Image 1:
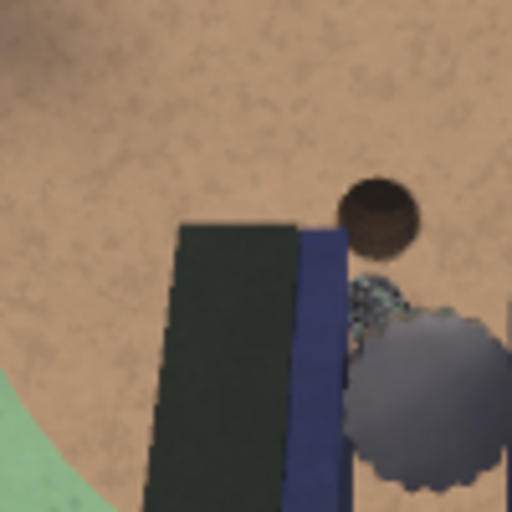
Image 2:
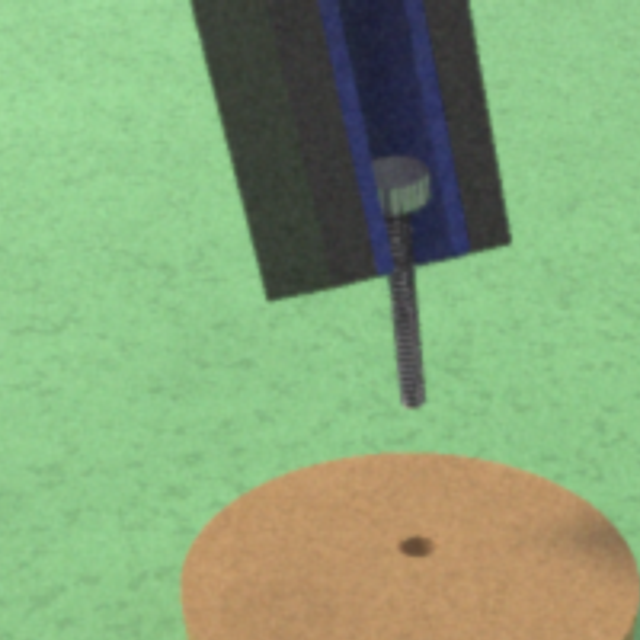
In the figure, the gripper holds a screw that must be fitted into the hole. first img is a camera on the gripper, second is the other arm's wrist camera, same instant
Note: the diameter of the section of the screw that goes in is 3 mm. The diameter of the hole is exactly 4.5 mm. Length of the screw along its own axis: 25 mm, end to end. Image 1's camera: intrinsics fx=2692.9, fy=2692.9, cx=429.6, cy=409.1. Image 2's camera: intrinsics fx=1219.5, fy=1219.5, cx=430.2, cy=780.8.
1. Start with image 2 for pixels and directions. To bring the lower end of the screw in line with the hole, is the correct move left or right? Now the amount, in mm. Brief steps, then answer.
Leading end at (413, 402), hole at (418, 545)
Gap along the axis ≈ 18.2 mm
Pushed straight in, it lands at (413, 542)
Its miss has a component of 4.2 px left
Scale that way ≈ 8.26 px/mm
Offset = 4.2 / 8.26 = 0.5 mm
So: 0.5 mm right

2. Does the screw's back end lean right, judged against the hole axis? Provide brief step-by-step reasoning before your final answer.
Leading end at (413, 402)
20 mm back along its center line: (396, 224)
If it were straight, that would be at (413, 215)
The difference has a component of 16.8 px left
At about 10.12 px/mm, that's 16.8 / 10.12 = 1.7 mm
Its back end leans asin(1.7 / 20) = 5° that way, so its leading end points right
So: No

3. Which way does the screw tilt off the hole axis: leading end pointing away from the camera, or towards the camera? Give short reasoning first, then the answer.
Leading end at (413, 402)
20 mm back along its center line: (396, 224)
If it were straight, that would be at (413, 215)
The difference has a component of 7.1 px towards the camera
At about 3.83 px/mm, that's 7.1 / 3.83 = 1.9 mm
Its back end leans asin(1.9 / 20) = 5° that way, so its leading end points away from the camera
So: Away

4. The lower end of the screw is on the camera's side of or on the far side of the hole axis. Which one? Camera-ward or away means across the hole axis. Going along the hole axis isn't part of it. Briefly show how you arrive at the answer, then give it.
Leading end at (413, 402), hole at (418, 545)
Gap along the axis ≈ 18.2 mm
Pushed straight in, it lands at (413, 542)
Its miss has a component of 3.8 px away from the camera
Scale that way ≈ 4.68 px/mm
Offset = 3.8 / 4.68 = 0.8 mm
So: Far side
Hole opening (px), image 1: (377, 219)
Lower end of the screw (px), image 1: (370, 302)
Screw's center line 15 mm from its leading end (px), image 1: (404, 358)
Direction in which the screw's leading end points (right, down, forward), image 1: [-0.12, -0.20, 0.97]
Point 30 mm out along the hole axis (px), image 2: (418, 300)
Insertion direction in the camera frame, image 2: [-0.01, 0.71, 0.70]
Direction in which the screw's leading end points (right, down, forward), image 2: [0.07, 0.64, 0.77]
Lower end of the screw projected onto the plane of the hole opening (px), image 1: (377, 237)

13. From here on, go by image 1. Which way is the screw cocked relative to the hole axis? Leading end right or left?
Left

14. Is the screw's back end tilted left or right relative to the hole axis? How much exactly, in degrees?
7° right
